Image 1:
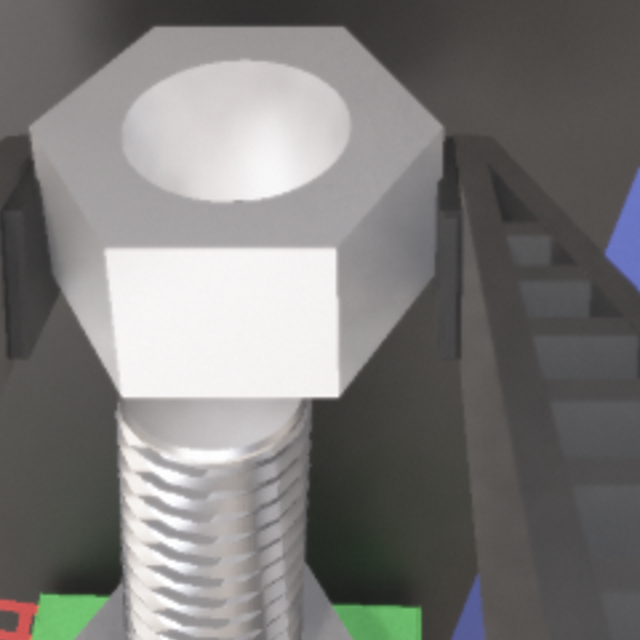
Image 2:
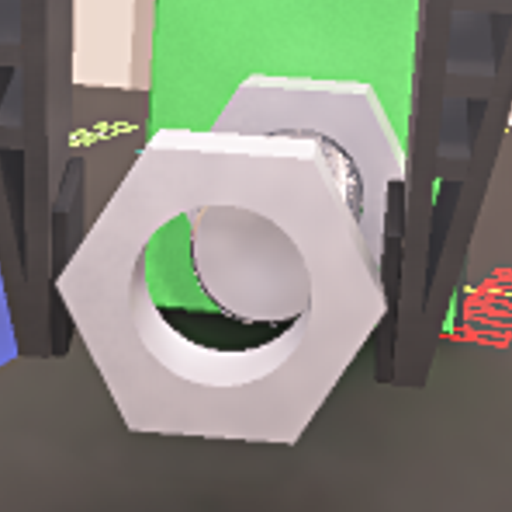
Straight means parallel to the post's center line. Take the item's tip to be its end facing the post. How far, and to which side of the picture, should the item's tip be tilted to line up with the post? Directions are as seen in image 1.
3° to the left
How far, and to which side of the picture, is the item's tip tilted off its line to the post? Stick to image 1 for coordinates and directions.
3° to the right
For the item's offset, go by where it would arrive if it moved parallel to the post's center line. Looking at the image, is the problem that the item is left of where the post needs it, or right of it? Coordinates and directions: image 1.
It's right of it.
